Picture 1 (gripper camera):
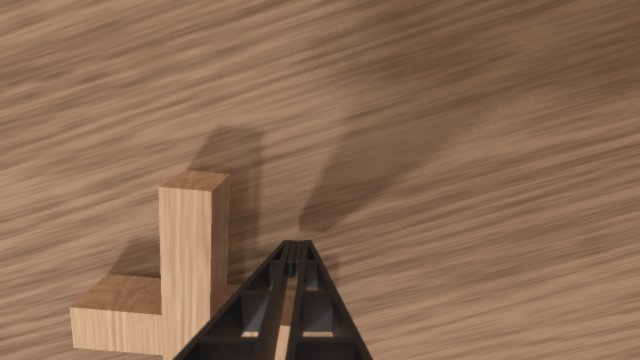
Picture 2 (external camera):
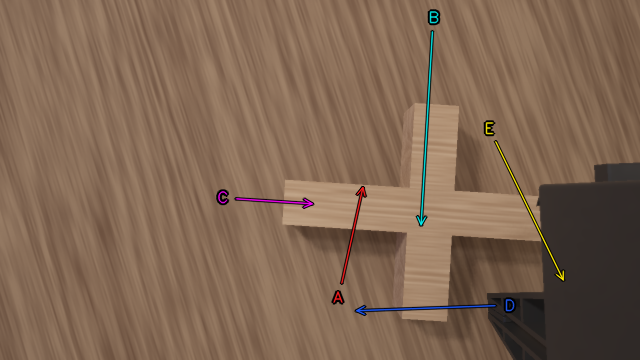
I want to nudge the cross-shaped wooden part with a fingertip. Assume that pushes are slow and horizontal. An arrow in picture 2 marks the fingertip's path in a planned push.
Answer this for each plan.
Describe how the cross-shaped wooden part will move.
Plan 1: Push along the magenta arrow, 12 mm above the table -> It slides along with almost no turn.
